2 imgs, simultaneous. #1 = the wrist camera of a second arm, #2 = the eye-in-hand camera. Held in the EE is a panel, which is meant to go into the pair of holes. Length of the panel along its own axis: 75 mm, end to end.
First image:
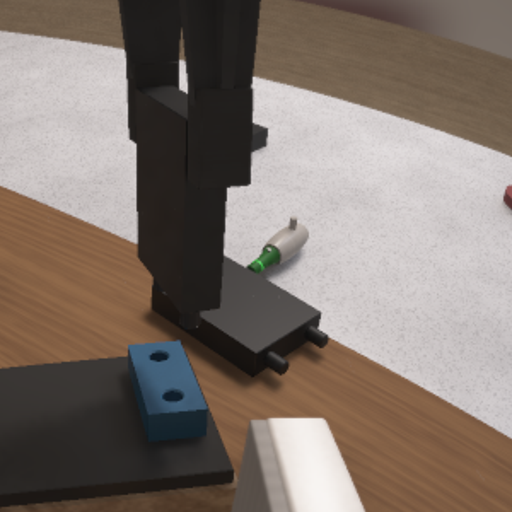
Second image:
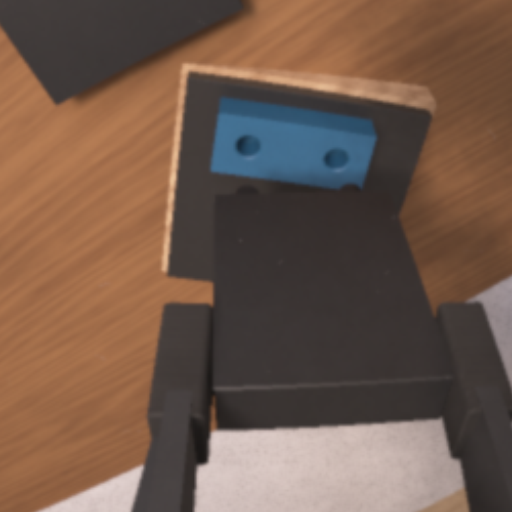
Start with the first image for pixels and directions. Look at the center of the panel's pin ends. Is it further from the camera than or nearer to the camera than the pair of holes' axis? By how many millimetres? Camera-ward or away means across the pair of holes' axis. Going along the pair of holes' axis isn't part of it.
1.0 mm further
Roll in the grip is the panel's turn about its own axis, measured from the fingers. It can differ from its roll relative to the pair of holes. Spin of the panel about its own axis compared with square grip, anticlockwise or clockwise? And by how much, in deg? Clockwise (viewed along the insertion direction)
0 deg
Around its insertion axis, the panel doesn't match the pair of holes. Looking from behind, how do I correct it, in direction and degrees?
Clockwise by 9°
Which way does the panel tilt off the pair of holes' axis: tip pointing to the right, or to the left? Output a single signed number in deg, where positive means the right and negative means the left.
-1
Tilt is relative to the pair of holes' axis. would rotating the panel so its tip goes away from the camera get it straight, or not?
no
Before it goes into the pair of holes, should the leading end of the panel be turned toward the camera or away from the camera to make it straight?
toward
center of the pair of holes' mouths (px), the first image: (165, 374)
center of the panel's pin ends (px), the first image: (175, 305)
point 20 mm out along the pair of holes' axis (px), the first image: (165, 327)
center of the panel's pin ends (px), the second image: (298, 193)
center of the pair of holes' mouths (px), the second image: (292, 153)
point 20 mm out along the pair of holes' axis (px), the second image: (295, 187)
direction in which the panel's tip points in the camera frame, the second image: [-0.05, -0.64, 0.77]
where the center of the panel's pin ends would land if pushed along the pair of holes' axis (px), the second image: (294, 143)
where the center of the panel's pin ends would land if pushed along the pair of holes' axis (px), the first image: (174, 373)
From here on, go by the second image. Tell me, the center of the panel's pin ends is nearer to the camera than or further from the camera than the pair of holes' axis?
nearer
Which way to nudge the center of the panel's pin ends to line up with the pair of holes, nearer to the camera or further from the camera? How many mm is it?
3.6 mm further
